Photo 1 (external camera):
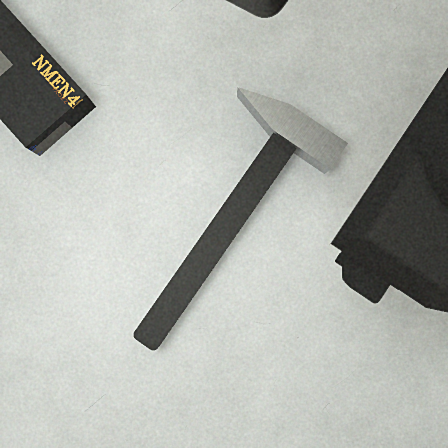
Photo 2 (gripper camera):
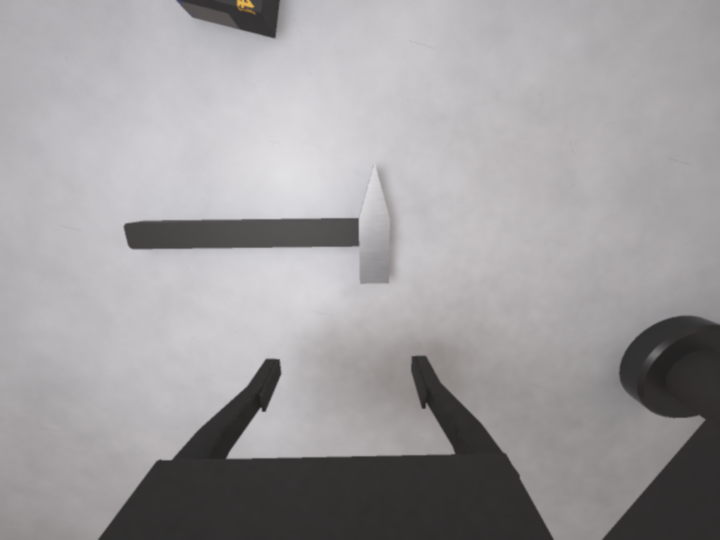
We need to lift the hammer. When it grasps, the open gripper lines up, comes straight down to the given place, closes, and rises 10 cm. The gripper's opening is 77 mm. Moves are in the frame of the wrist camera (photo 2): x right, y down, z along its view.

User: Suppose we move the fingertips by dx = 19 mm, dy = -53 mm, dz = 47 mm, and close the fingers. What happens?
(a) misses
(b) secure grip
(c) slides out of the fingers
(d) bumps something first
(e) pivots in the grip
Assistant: b

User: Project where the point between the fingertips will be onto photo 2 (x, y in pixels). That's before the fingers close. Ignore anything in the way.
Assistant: [373, 274]

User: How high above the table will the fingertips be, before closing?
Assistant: 13 mm

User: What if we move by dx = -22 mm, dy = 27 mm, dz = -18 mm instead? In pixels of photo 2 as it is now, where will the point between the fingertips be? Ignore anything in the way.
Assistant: [303, 427]

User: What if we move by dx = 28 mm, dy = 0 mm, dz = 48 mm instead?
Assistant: [386, 343]

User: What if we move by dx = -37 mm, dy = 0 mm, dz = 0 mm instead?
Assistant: [282, 364]

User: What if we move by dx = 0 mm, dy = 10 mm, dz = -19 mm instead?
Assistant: [344, 396]
